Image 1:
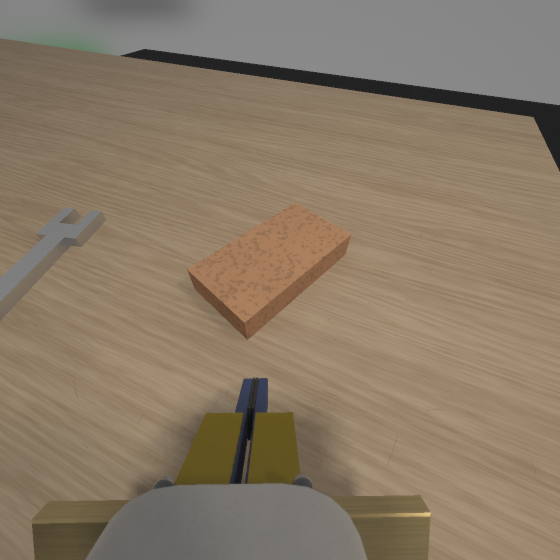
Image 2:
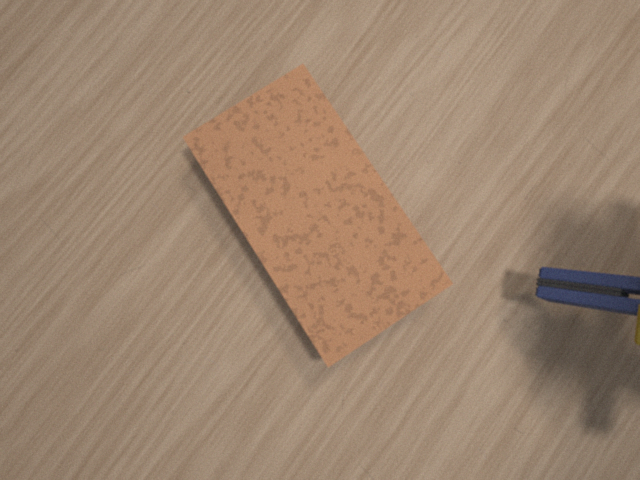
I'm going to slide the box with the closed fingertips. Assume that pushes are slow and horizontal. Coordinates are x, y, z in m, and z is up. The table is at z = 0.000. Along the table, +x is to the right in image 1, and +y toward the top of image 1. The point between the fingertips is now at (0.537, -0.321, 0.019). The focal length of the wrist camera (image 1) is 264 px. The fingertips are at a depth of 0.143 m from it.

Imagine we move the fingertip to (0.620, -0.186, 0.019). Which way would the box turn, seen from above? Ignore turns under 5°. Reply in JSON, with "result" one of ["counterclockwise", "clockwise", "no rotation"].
{"result": "no rotation"}

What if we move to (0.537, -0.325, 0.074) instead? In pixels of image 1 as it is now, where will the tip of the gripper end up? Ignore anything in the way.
(247, 356)

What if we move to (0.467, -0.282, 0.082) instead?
(94, 255)

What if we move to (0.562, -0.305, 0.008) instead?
(299, 368)
